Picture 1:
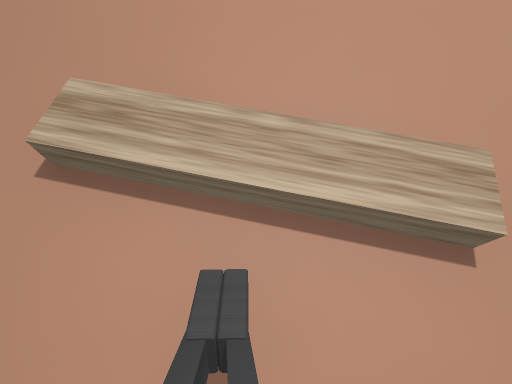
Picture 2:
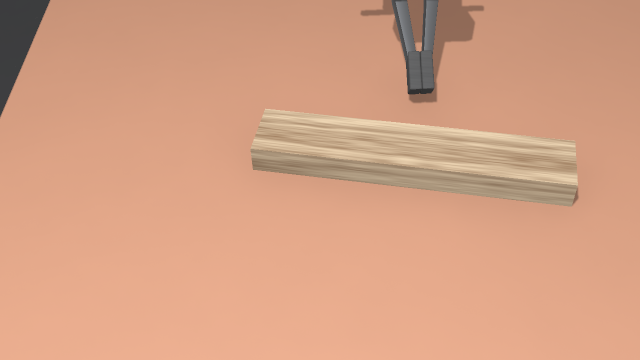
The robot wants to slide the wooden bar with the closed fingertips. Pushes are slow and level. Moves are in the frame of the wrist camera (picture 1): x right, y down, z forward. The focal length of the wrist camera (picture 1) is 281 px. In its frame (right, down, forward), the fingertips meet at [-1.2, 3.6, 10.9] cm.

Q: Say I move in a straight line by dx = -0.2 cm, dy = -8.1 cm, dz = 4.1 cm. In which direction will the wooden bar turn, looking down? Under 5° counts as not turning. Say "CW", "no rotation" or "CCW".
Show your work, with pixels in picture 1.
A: The push goes from [224, 285] to [229, 107].
In picture 1, it goes mostly up.
The center of mass is at [258, 157]. Projected to the push's height, it's at [258, 151].
The push's line passes left of the center of mass.
Pushing up, left of the center of mass, turns it clockwise.
Answer: CW

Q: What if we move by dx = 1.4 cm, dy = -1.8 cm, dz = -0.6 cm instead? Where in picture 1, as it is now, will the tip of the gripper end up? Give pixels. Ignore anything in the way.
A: [262, 240]

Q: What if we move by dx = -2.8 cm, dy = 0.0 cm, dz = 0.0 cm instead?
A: [152, 285]
